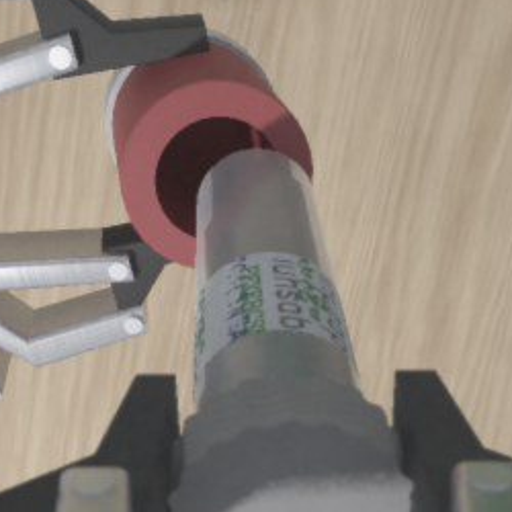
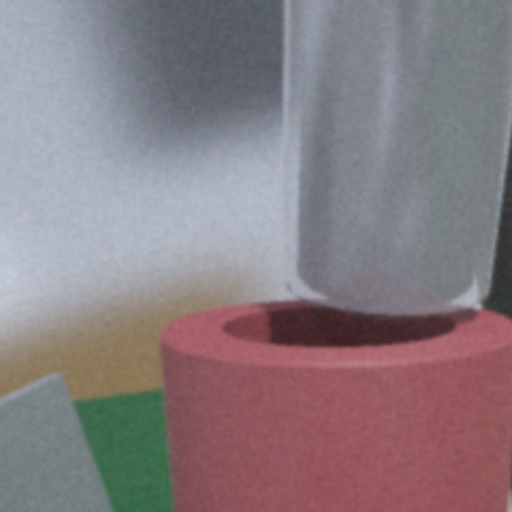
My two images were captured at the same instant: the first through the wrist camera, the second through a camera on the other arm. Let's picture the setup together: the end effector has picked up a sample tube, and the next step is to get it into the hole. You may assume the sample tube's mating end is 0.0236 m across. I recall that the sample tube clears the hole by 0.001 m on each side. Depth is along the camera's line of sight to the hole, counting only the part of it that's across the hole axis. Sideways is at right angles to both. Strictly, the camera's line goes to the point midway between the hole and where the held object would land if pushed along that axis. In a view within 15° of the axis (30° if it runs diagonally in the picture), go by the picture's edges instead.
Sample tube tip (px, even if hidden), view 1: (255, 203)
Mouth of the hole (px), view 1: (218, 181)
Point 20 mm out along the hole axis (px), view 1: (234, 216)
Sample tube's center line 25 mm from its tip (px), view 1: (262, 262)
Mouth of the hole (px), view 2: (339, 324)
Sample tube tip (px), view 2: (383, 291)
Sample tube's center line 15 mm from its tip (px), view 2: (394, 150)
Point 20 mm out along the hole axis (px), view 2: (337, 123)
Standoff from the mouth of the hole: 3 mm
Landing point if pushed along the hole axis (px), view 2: (383, 314)
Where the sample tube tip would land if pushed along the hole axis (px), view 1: (253, 199)
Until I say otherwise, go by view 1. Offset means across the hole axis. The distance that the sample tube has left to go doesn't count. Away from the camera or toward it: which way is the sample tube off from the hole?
away
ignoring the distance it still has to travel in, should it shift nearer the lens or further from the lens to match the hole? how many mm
nearer the lens, 7 mm
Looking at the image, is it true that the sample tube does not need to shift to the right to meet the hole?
Yes
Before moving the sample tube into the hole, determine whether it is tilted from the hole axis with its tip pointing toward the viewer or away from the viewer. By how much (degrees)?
1° toward
